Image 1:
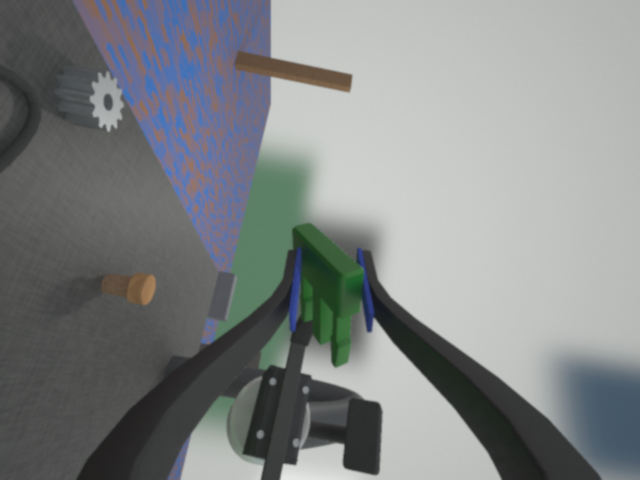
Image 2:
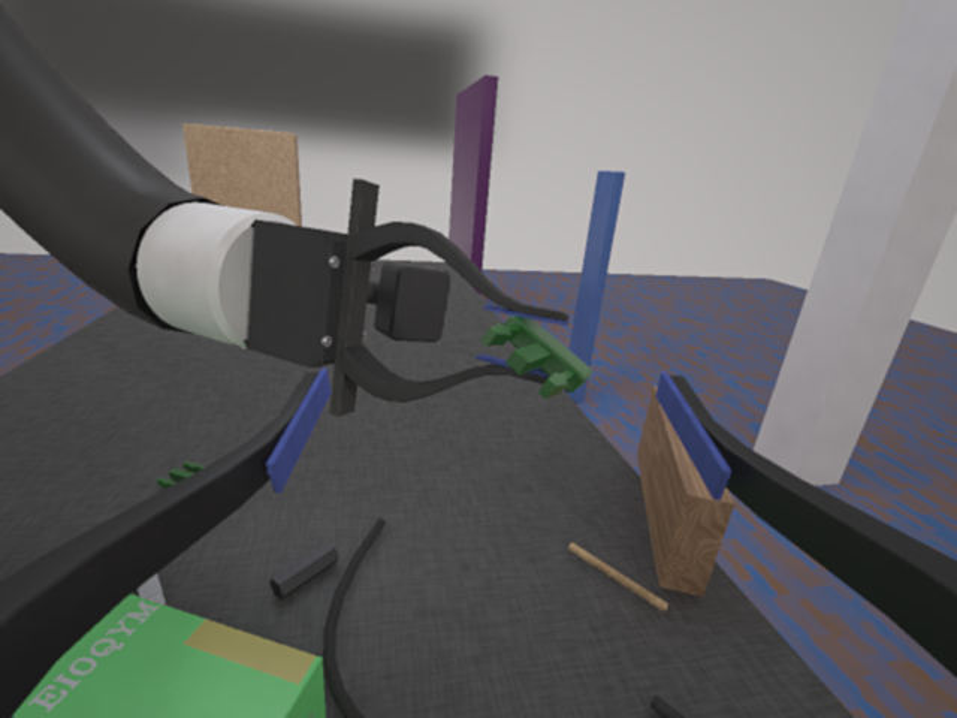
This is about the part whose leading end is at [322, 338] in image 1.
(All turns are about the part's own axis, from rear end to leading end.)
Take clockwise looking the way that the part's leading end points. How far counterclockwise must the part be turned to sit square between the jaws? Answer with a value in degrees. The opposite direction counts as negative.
-28

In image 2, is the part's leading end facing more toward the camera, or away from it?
Toward

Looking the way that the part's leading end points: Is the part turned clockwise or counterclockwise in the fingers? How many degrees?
Counterclockwise, 28 degrees

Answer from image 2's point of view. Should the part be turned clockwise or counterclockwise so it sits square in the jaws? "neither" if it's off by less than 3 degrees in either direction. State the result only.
Counterclockwise
